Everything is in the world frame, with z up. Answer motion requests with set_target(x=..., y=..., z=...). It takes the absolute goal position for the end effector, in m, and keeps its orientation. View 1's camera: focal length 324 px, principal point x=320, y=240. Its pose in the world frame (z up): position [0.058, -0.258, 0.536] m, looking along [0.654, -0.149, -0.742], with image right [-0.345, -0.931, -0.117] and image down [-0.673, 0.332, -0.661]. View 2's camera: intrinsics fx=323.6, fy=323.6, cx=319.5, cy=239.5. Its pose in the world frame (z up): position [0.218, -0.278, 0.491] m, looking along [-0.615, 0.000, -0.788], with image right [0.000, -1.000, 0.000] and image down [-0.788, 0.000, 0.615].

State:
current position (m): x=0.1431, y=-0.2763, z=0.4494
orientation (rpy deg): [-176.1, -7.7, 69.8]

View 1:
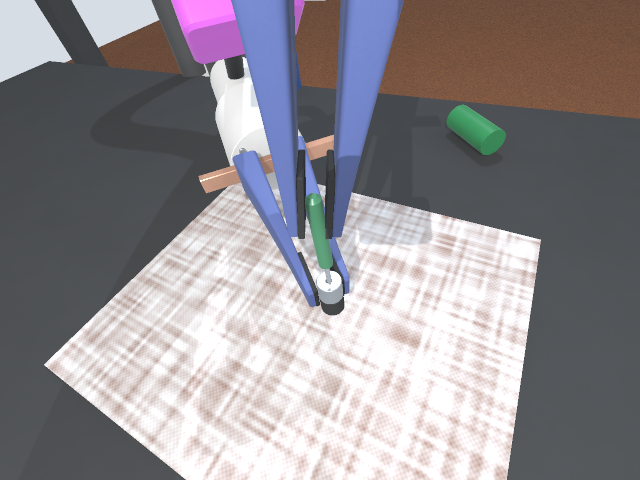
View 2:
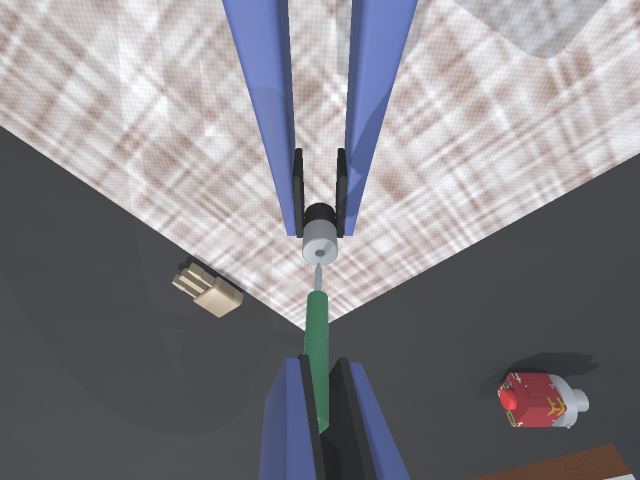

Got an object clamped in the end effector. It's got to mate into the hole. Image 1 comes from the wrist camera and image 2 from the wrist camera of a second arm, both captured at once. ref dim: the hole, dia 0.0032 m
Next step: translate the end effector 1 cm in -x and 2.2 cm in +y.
set_target(x=0.1331, y=-0.2543, z=0.4494)
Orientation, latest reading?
[-176.1, -7.7, 69.8]
